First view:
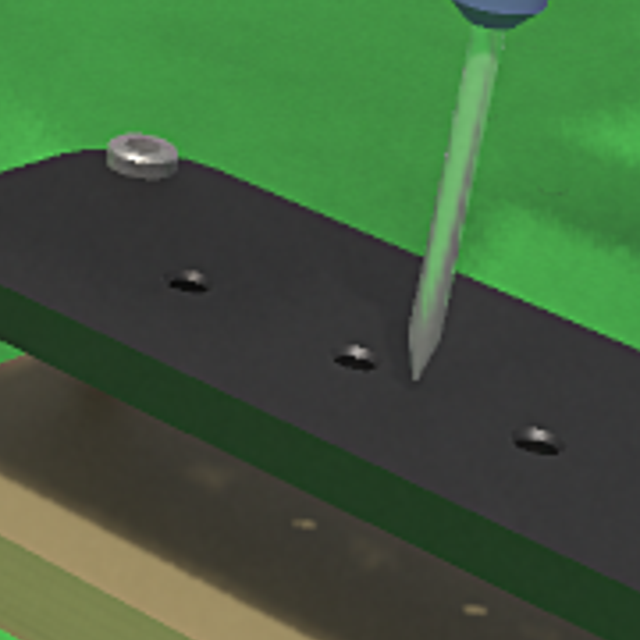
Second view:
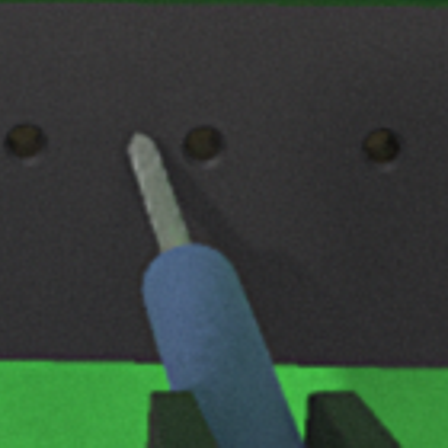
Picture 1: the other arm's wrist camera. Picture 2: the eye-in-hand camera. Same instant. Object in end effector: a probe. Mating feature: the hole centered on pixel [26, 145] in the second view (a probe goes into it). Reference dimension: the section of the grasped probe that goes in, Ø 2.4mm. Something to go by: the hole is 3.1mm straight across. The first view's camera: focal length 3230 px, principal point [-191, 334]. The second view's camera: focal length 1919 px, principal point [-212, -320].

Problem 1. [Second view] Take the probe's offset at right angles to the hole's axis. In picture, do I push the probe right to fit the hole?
No

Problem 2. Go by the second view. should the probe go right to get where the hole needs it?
no

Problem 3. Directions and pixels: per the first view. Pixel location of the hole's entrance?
[537, 441]

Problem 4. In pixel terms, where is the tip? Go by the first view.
[415, 379]

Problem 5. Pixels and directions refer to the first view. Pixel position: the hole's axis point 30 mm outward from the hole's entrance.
[625, 57]

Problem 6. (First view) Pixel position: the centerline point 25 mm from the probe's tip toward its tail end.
[480, 65]

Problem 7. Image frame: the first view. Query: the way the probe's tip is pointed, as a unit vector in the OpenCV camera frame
[-0.11, 0.90, 0.42]

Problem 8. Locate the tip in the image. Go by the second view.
[137, 134]

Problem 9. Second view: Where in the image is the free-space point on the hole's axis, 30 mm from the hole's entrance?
[56, 298]

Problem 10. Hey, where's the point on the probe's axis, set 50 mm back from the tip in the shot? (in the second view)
[239, 430]

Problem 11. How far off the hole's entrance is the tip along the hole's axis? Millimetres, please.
1.3 mm

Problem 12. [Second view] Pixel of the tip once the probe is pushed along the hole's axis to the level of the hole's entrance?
[135, 128]

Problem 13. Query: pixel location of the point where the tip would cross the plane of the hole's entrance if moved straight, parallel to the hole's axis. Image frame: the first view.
[411, 395]

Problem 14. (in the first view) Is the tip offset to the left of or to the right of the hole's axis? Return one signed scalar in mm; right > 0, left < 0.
-9.6

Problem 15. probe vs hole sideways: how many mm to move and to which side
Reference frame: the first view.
9.6 mm, right
